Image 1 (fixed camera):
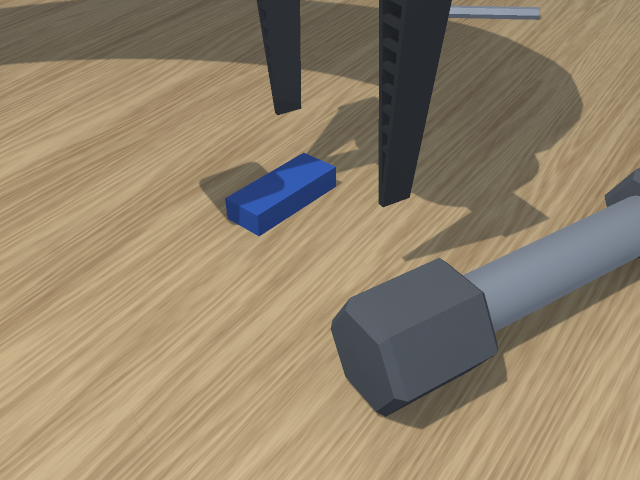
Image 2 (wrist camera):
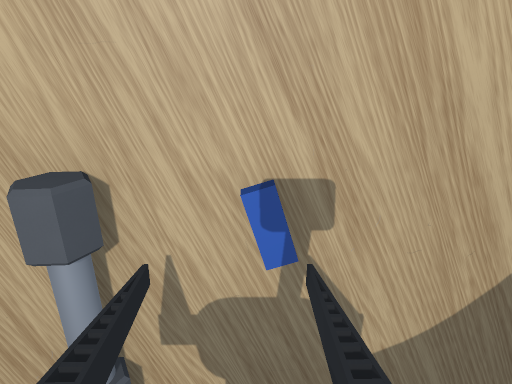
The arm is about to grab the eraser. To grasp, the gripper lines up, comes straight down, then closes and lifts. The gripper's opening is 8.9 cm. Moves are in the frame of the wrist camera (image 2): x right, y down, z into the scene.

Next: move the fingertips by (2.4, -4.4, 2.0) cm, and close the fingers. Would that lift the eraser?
Yes.

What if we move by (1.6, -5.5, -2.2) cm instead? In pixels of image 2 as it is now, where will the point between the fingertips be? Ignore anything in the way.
(256, 175)

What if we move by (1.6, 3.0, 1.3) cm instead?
(256, 318)
